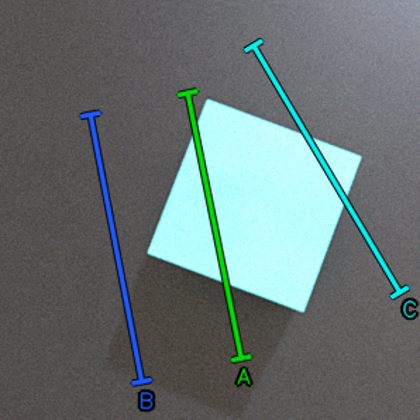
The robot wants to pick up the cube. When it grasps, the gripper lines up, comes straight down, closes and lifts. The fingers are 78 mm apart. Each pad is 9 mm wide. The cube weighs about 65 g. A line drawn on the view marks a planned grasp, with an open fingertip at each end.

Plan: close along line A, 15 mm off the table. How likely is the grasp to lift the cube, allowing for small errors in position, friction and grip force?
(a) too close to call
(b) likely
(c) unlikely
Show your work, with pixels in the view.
Open fingertips: (187, 93) and (241, 358)
Way in: clear.
The fingers overlap it by 26 mm from their tips.
They meet a corner or a slope.
That's too steep for friction to hold.
Answer: c
